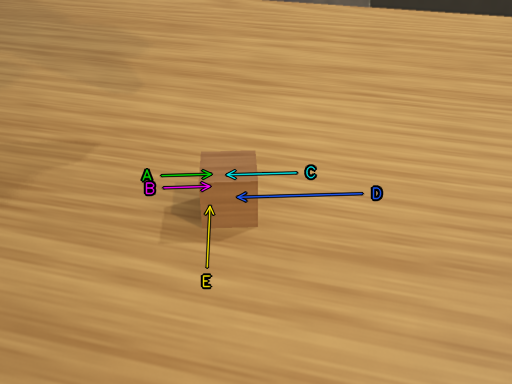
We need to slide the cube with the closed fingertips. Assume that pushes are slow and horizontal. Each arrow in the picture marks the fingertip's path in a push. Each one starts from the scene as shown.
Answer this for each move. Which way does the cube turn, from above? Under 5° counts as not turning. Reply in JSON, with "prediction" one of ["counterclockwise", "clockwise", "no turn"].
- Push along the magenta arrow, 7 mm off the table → {"prediction": "clockwise"}
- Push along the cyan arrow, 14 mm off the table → {"prediction": "counterclockwise"}
